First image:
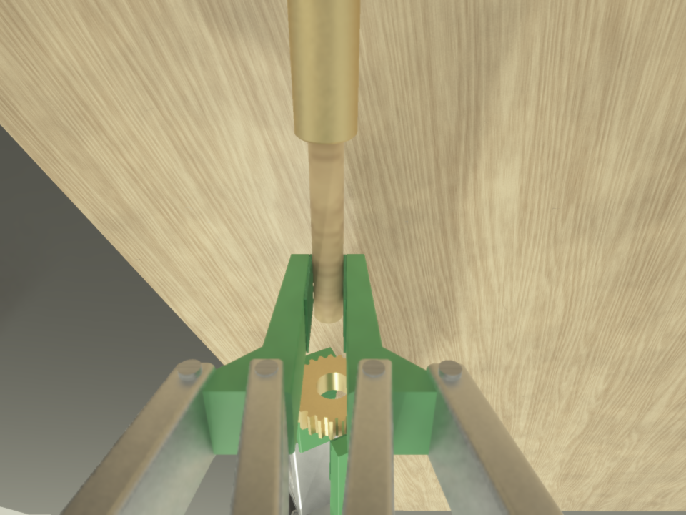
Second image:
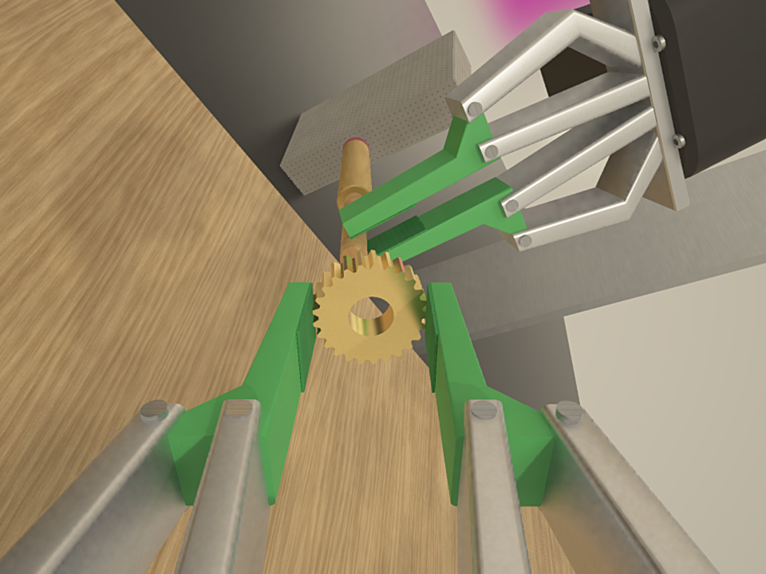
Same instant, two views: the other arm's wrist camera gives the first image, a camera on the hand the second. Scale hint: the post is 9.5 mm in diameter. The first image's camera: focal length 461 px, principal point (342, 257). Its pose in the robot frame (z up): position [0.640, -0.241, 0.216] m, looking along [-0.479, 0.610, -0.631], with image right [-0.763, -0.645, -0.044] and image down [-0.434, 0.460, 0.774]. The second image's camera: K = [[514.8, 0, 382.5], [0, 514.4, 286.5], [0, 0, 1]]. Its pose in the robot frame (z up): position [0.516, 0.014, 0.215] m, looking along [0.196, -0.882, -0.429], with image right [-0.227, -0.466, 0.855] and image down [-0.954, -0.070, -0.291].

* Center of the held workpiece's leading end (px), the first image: (333, 385)
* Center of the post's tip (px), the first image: (328, 313)
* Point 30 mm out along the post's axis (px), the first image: (329, 375)
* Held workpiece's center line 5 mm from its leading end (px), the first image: (333, 395)
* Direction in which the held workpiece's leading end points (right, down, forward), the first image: [-0.02, -0.85, -0.53]
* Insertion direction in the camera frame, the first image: [0.01, -0.82, -0.57]
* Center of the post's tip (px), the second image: (353, 259)
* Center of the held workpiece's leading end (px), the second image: (368, 300)
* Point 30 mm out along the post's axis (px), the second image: (352, 302)
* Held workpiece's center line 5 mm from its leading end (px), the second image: (370, 309)
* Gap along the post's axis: 30.3 mm
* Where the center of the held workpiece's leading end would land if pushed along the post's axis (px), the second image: (367, 257)
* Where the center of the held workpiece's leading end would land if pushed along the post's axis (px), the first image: (332, 323)
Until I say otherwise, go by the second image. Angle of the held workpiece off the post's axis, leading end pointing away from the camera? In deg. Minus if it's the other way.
0
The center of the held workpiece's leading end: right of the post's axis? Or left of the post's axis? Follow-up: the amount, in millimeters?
4.7 mm right
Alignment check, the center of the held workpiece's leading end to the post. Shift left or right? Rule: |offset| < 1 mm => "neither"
Left
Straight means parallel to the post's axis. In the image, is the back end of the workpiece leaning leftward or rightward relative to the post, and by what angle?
Rightward, 3°
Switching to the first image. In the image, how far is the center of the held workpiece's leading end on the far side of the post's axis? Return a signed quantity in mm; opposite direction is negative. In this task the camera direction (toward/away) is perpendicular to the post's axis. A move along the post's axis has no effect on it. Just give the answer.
-4.6
